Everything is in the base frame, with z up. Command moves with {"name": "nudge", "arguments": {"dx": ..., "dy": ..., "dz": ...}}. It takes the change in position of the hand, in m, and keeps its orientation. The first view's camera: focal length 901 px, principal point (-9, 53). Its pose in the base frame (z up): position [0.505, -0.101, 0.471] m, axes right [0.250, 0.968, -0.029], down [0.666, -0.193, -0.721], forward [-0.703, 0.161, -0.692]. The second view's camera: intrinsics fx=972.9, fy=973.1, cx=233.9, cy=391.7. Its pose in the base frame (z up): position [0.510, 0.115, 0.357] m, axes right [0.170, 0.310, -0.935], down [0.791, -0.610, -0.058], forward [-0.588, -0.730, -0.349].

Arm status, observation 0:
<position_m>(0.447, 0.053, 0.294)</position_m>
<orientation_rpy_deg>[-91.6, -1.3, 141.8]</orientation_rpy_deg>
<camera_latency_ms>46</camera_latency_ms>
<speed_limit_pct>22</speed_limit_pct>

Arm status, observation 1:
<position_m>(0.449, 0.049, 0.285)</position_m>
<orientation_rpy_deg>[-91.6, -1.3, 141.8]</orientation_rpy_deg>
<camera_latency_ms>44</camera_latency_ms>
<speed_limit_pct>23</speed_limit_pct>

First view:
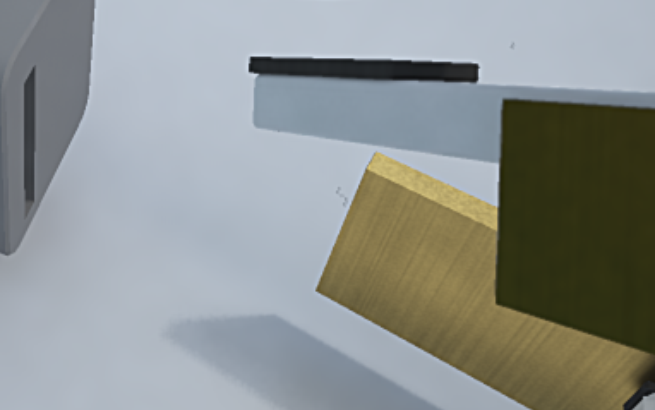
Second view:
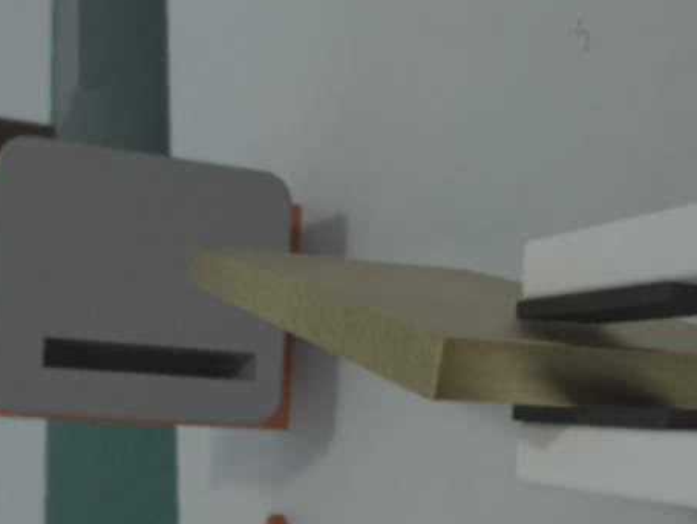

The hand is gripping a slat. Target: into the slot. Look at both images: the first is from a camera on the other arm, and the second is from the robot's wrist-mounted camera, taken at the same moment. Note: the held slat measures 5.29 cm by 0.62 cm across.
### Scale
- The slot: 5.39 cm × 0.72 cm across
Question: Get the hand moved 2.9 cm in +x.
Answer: {"name": "nudge", "arguments": {"dx": 0.029, "dy": 0.000, "dz": 0.000}}
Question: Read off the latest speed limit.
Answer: 23%
